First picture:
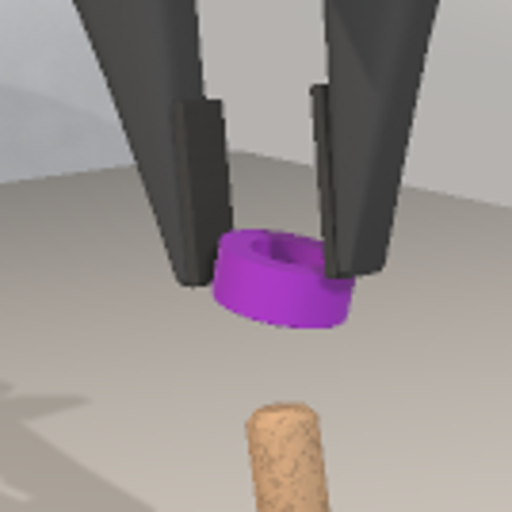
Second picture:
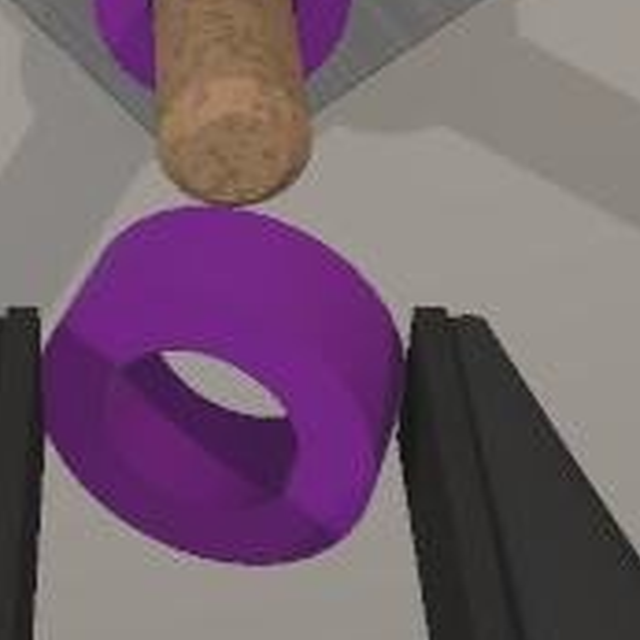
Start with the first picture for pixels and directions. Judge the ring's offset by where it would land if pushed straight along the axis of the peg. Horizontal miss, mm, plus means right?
2 mm

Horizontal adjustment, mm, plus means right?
-2 mm

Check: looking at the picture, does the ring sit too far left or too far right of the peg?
Too far right

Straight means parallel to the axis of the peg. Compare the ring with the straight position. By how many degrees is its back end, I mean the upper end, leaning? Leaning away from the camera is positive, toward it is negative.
-11°

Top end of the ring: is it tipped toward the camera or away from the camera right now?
toward

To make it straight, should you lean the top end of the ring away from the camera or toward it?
away

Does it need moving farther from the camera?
No.

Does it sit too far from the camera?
Yes.

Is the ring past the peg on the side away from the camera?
Yes

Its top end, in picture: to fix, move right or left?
left

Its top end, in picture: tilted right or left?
right
